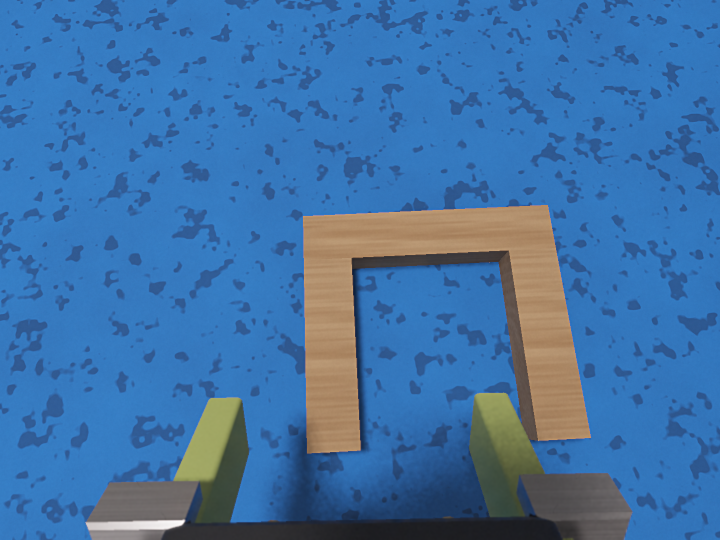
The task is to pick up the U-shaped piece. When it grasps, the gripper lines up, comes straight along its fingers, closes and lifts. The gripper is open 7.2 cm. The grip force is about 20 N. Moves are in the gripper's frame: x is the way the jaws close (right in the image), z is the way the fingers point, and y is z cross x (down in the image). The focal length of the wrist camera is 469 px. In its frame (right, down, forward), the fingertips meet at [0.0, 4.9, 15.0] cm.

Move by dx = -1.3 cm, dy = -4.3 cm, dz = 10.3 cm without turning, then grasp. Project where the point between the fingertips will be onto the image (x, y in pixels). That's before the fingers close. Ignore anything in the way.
[329, 207]

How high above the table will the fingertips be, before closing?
3.5 cm

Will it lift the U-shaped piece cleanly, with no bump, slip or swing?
No.

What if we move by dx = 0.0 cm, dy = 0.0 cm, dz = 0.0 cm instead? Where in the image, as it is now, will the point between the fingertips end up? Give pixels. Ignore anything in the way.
[358, 424]

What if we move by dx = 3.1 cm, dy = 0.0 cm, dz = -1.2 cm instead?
[462, 450]
